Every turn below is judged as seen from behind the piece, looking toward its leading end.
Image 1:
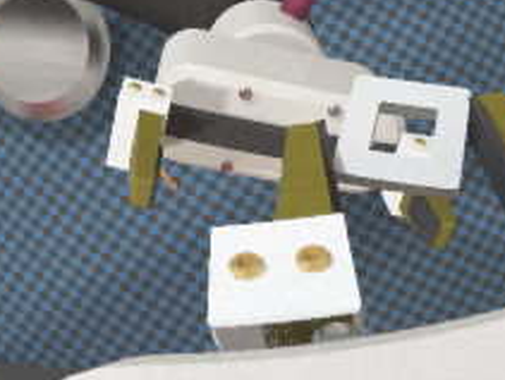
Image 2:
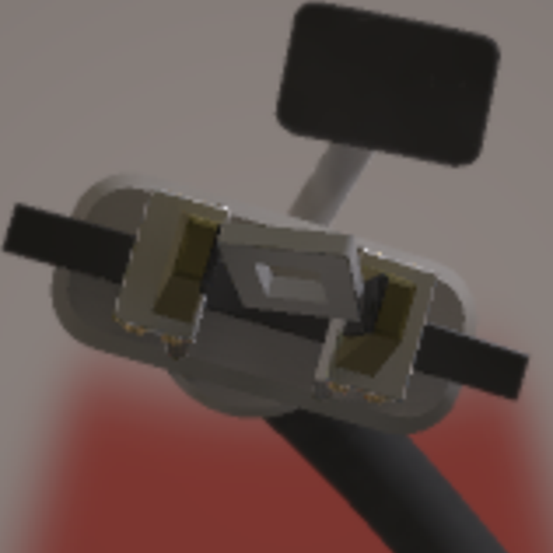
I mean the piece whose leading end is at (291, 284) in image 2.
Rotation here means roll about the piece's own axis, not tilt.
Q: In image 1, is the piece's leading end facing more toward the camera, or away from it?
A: Away
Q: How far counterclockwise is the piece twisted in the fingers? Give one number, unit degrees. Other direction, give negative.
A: -21.1
